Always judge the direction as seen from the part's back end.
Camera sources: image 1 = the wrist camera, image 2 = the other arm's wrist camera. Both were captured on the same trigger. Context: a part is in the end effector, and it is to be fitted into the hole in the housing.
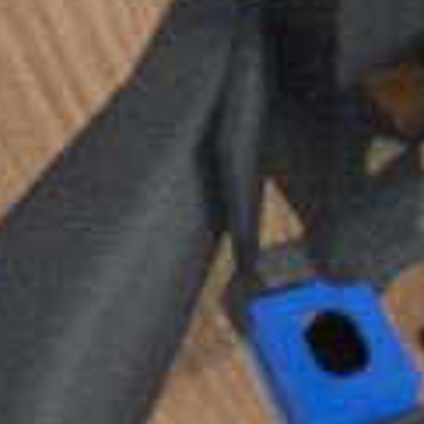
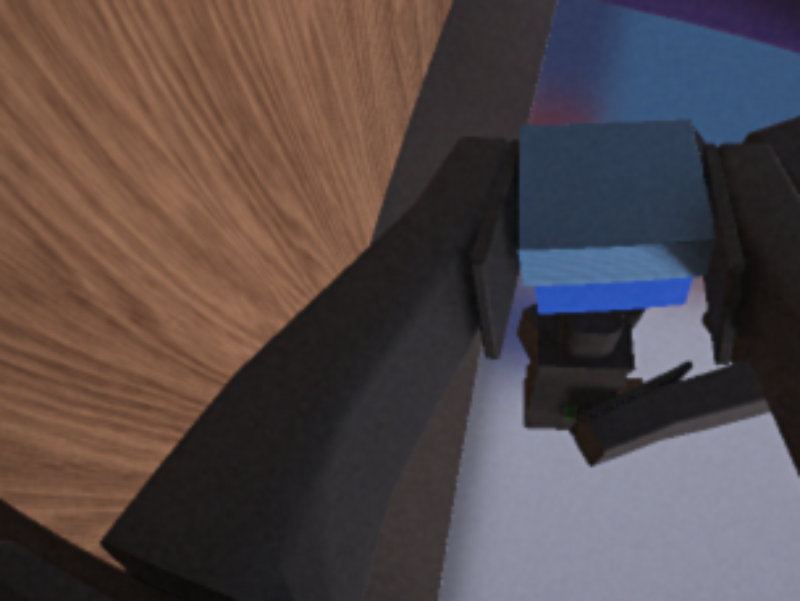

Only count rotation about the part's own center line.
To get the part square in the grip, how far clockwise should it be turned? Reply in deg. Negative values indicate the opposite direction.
+27

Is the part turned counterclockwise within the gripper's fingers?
Yes

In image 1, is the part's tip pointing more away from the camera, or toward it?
Away
